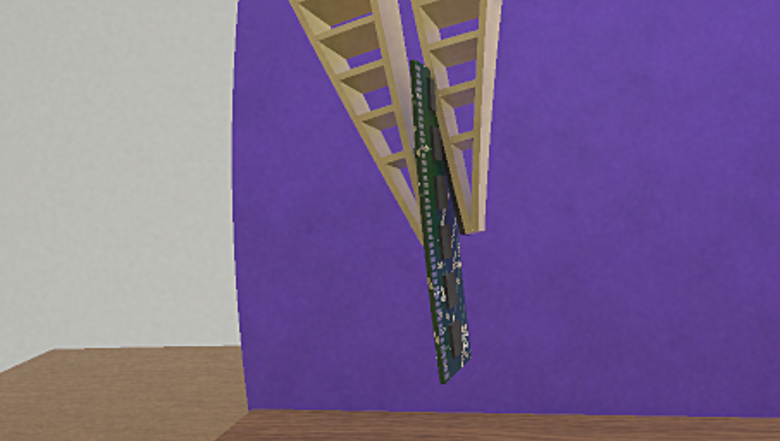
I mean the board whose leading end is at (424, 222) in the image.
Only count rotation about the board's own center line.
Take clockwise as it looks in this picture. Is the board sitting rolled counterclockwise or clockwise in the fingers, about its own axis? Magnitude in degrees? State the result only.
Clockwise, 9°
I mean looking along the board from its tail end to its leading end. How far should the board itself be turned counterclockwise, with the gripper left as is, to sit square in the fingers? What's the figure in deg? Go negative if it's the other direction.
-9
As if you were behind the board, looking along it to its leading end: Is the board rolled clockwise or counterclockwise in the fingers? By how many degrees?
Counterclockwise, 9°
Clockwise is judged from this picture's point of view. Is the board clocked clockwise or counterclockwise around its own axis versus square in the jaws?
Clockwise
